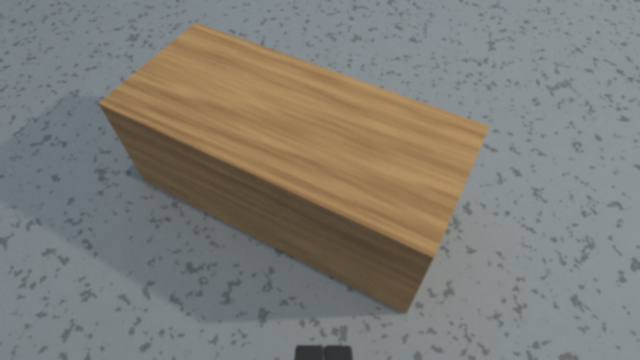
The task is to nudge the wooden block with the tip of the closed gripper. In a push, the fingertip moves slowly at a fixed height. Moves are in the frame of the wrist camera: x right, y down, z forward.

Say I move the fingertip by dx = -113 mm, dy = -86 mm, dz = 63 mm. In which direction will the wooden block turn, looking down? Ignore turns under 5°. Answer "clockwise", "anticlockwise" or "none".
none

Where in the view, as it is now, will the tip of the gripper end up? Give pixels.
(90, 125)
